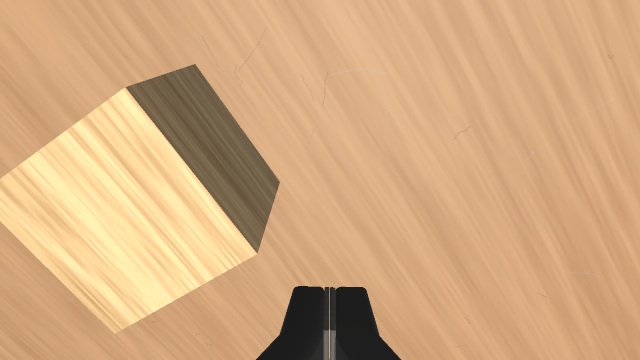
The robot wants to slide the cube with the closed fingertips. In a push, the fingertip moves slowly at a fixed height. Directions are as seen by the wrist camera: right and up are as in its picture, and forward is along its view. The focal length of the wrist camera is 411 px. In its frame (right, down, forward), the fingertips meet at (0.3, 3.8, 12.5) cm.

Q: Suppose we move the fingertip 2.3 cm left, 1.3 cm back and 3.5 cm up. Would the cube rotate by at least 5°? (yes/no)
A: yes

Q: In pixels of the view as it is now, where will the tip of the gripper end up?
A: (248, 189)

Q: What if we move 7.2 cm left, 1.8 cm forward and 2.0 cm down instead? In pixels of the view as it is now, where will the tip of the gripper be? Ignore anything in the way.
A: (120, 346)

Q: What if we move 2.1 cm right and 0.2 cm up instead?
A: (399, 297)

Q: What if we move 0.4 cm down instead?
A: (329, 315)
